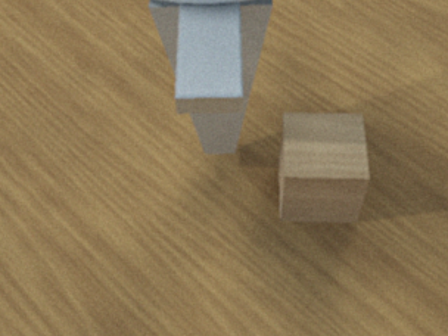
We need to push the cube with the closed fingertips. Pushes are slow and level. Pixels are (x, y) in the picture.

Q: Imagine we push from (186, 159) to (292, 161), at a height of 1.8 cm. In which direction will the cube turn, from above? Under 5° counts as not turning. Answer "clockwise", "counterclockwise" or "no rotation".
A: no rotation
